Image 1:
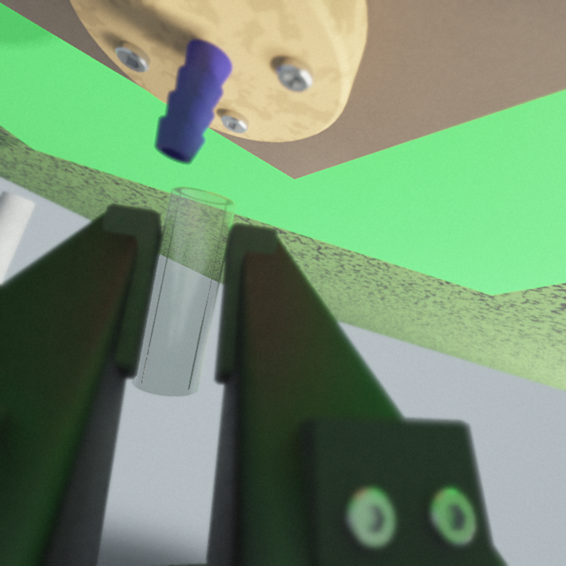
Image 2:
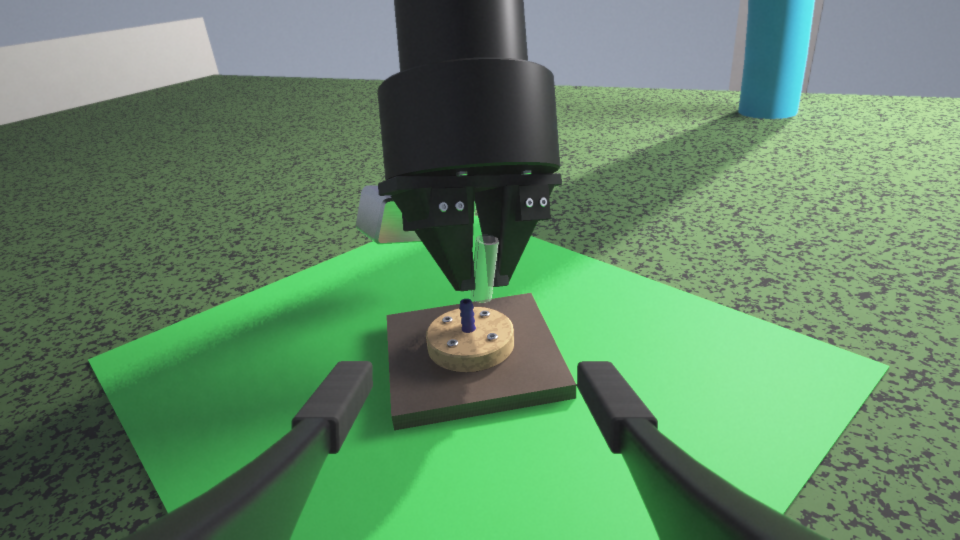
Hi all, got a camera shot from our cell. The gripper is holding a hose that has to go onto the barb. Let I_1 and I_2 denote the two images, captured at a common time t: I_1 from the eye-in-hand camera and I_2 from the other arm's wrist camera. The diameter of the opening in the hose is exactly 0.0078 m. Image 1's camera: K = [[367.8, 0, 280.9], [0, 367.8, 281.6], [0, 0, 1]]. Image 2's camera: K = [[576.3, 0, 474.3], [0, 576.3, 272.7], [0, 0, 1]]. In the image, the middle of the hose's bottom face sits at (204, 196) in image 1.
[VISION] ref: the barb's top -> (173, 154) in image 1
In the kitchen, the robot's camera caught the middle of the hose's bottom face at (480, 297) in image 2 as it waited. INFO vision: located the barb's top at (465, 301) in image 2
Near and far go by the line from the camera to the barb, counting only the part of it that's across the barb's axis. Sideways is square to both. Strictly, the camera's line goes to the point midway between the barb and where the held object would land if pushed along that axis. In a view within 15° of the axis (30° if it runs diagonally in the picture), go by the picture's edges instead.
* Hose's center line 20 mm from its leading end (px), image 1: (180, 314)
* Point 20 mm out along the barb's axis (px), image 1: (124, 279)
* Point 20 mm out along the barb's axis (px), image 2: (462, 266)
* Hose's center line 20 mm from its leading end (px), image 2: (484, 262)
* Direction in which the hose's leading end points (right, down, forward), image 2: [-0.09, 0.86, 0.50]
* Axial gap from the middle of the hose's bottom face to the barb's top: 2.8 mm
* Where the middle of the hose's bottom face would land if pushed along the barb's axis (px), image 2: (481, 302)
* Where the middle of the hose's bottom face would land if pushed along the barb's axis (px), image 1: (210, 180)
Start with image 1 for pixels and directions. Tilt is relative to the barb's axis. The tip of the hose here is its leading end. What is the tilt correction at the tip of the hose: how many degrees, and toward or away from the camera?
4° away from the camera
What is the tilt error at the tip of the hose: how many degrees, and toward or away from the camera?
4° toward the camera
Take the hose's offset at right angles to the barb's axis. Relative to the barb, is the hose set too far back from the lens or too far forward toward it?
Too far back from the lens, 4.5 mm.
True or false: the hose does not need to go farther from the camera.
True
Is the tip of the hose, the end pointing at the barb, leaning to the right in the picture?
No
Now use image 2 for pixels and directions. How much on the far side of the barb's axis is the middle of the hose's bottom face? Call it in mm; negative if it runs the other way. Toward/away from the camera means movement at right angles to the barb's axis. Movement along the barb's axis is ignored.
-2.3
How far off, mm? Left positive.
-7.7 mm
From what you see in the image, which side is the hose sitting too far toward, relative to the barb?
The right
